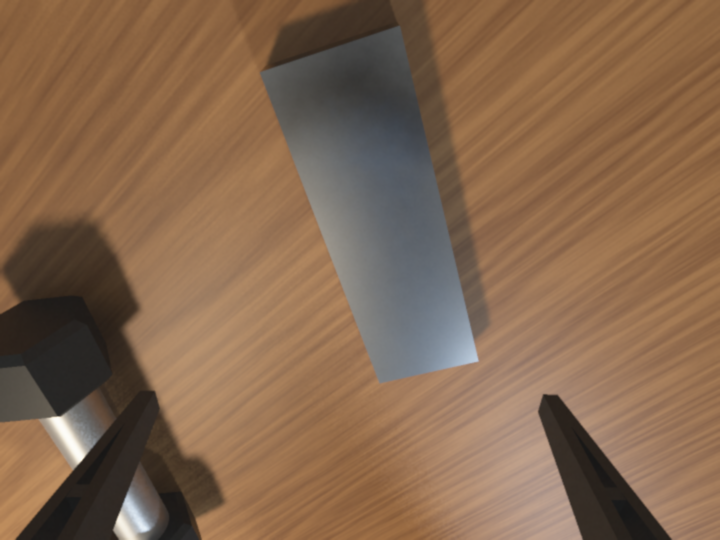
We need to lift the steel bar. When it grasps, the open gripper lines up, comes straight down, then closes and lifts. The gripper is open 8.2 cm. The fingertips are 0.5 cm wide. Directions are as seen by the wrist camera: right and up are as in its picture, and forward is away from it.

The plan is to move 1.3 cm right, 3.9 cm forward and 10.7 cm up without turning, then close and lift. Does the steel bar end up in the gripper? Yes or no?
No

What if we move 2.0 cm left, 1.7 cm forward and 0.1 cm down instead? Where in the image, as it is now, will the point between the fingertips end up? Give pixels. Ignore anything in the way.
[269, 386]
